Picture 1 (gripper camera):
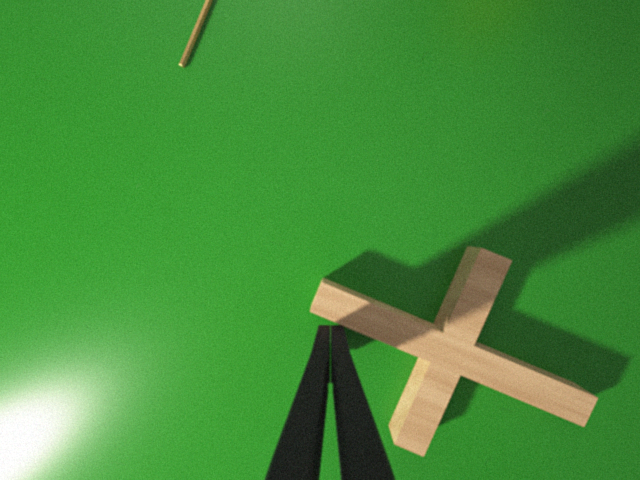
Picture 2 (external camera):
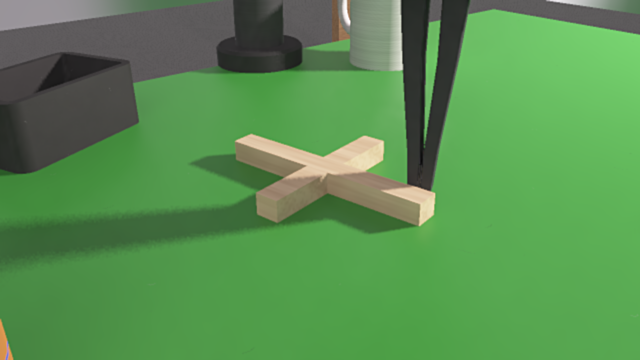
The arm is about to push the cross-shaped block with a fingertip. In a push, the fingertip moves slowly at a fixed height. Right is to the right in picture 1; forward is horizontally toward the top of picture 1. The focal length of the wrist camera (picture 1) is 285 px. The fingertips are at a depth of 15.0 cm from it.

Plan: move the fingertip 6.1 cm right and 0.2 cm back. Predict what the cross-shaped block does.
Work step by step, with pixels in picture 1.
The push goes from (330, 343) to (448, 348).
In picture 1, it goes mostly right.
The center of mass is at (446, 348).
The push's line passes through the center of mass.
Pushing right, through the center of mass, slides it with almost no turn.
Answer: It slides along with almost no turn.

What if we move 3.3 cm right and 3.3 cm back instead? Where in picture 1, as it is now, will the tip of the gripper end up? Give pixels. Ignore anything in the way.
(392, 405)

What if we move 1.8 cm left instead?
(295, 342)

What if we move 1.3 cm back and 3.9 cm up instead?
(330, 415)

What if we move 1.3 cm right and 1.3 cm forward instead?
(356, 319)

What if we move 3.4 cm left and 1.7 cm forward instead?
(266, 310)
